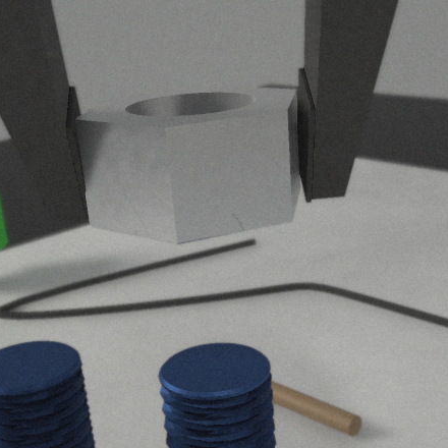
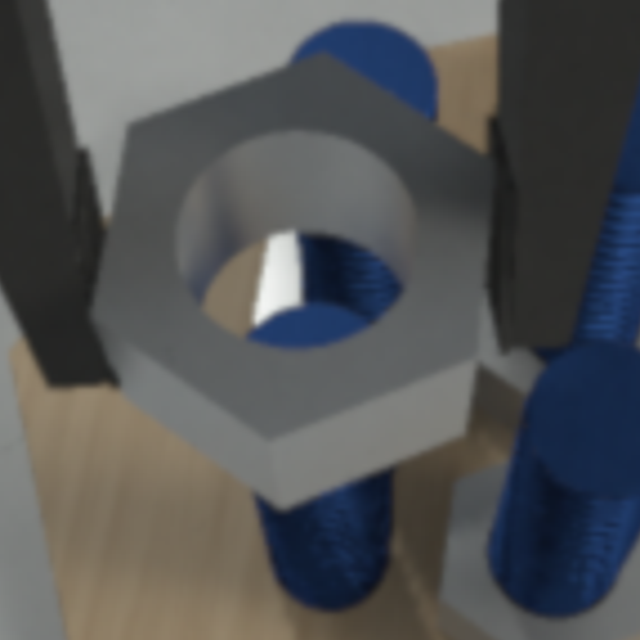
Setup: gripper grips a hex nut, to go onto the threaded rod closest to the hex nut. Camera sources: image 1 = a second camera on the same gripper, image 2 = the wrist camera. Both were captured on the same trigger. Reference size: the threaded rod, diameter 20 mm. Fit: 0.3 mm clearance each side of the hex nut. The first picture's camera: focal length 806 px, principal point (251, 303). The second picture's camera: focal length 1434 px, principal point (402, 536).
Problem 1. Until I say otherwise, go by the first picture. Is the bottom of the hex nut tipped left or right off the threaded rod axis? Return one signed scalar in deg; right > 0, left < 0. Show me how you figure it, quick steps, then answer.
Bottom at (200, 207)
10 mm back along its center line: (194, 147)
If it were straight, that would be at (195, 147)
The difference has a component of 0.2 px left
At about 6.23 px/mm, that's 0.2 / 6.23 = 0.0 mm
Its tail end leans asin(0.0 / 10) = 0° that way
Final answer: 0
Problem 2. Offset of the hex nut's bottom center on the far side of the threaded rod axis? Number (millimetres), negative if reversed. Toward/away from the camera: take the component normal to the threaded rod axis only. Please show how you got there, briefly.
The first picture: bottom at (200, 207), threaded rod at (214, 365)
The second picture: bottom at (306, 327), threaded rod at (312, 376)
Let g be the gap along the axis, d the offset away from the first picture's camera, and s the offset to the right in the first picture
s ≈ 0.1 mm
In the first picture it looks 26.3 mm out along the axis: 0.89 g + 0.46 d = 26.3
In the second picture it looks 4.7 mm out along the axis: 0.41 g - 0.91 d + 0.01 s = 4.7
Solving: g = 26.1 mm, d = 6.6 mm
Final answer: 6.6
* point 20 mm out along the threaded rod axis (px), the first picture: (204, 256)
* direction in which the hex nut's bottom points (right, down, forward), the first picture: [0.07, 0.92, 0.40]
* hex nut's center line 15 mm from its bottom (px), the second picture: (299, 249)
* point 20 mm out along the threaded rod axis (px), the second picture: (304, 295)
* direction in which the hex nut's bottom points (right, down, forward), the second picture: [-0.02, 0.31, 0.95]
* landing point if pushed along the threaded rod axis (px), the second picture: (316, 429)
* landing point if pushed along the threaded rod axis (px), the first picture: (213, 349)
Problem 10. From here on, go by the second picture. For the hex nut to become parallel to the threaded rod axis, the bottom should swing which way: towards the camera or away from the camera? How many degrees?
0 degrees
